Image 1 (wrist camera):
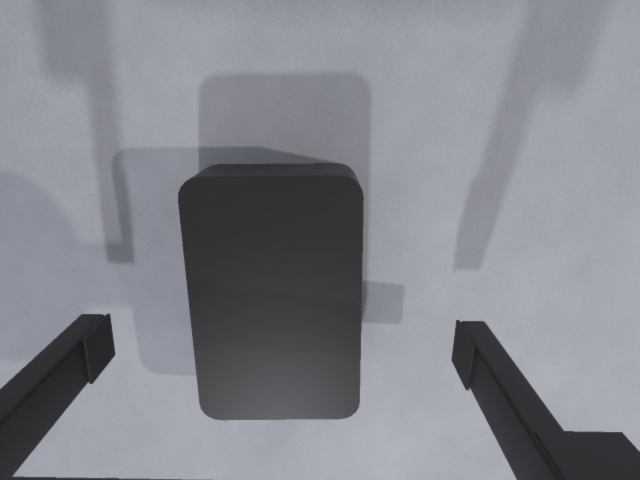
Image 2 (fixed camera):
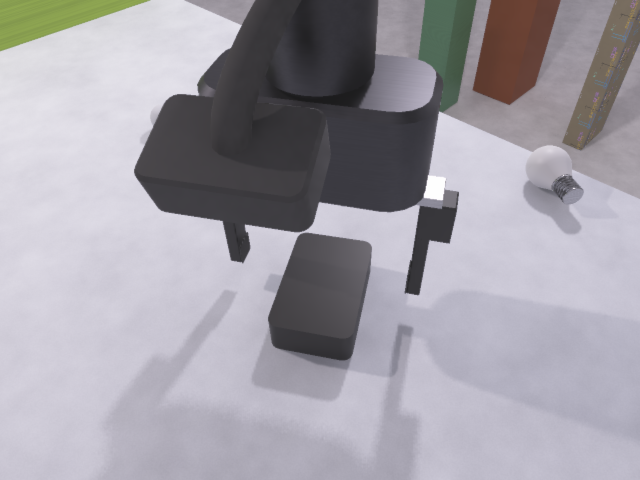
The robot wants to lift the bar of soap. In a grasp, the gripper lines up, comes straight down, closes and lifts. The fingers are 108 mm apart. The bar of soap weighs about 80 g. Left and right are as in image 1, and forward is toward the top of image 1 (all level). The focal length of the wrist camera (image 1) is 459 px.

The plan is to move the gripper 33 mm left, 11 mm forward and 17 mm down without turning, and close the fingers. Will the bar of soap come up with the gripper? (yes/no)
no

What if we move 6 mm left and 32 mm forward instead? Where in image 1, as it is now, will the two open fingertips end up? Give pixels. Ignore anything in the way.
[77, 238] and [441, 245]

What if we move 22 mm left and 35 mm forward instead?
[21, 227] and [388, 234]

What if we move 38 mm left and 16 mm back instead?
[4, 378] and [334, 383]

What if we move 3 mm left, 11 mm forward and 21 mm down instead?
[126, 277] and [432, 283]
